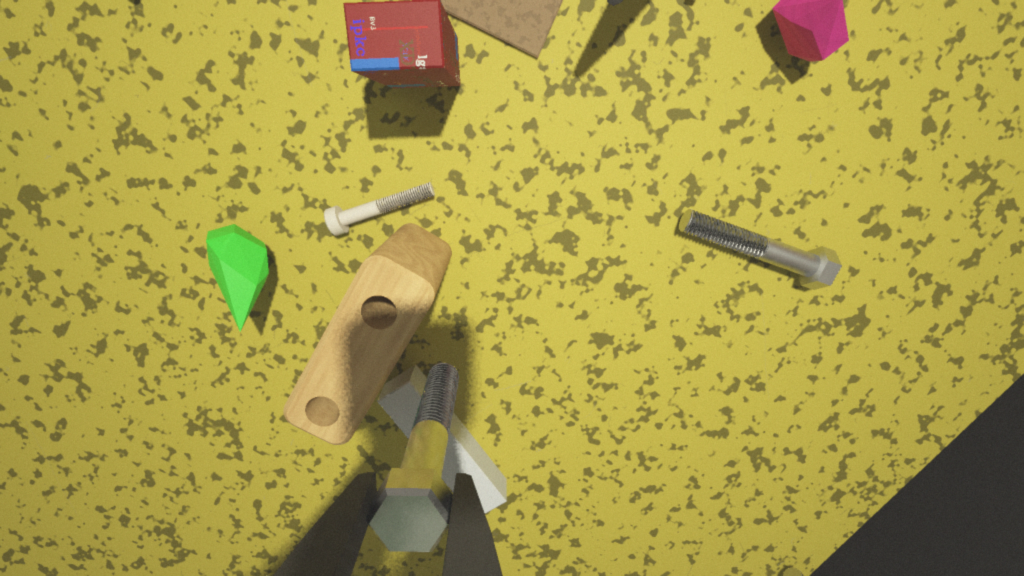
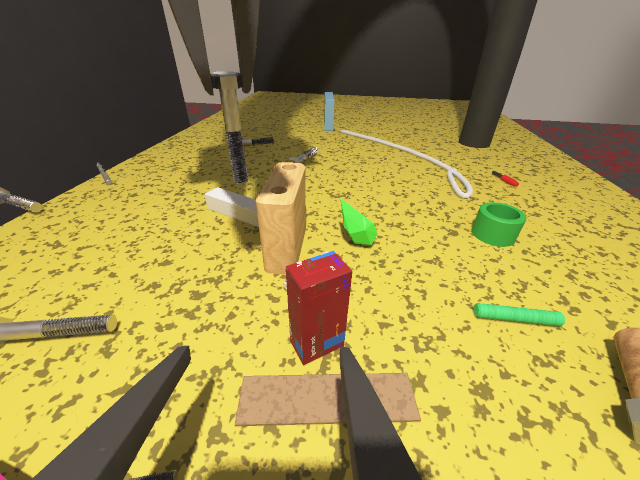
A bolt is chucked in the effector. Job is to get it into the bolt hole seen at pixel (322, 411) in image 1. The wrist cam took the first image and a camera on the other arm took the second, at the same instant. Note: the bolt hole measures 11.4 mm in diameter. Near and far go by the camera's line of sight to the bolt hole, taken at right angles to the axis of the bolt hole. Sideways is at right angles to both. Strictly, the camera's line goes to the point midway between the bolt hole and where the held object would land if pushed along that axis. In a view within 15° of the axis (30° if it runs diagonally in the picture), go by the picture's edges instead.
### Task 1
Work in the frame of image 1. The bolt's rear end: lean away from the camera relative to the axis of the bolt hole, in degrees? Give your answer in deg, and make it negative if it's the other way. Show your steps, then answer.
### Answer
Tip at [443, 375]
50 mm back along its center line: [420, 474]
If it were straight, that would be at [420, 474]
The difference has a component of 0.0 px toward the camera
At about 3.76 px/mm, that's 0.0 / 3.76 = 0.0 mm
Its rear end leans asin(0.0 / 50) = 0° that way
Answer: 0
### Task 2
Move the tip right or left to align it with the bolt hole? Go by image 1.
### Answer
left
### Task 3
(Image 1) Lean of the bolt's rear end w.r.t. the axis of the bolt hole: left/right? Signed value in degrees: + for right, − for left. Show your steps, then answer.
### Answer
Tip at [443, 375]
50 mm back along its center line: [420, 474]
If it were straight, that would be at [420, 474]
The difference has a component of 0.0 px right
At about 4.32 px/mm, that's 0.0 / 4.32 = 0.0 mm
Its rear end leans asin(0.0 / 50) = 0° that way
Answer: 0
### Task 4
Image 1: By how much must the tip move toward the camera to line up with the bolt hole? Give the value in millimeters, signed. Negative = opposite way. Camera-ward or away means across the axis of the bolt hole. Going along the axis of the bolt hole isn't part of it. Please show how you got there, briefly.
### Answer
Image 1: tip at [443, 375], bolt hole at [322, 411]
Image 2: tip at [241, 181], bolt hole at [289, 167]
Let g be the gap along the axis, d the offset away from image 1's camera, and s the offset to the right in image 1
s ≈ 31.1 mm
In image 1 it looks -27.2 mm out along the axis: 0.58 g + 0.81 d - 0.12 s = -27.2
In image 2 it looks -8.7 mm out along the axis: 0.93 g + 0.37 d + 0.03 s = -8.7
Solving: g = 1.6 mm, d = -30.1 mm
Answer: -30.1
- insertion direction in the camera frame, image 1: [-0.01, -0.29, 0.96]
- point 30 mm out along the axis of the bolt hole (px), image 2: [287, 127]
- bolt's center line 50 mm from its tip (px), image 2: [229, 102]
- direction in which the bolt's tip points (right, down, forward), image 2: [-0.02, 0.81, 0.58]
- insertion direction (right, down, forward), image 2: [-0.02, 0.81, 0.58]
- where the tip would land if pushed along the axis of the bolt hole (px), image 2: [241, 182]
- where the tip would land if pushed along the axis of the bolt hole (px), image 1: [444, 373]
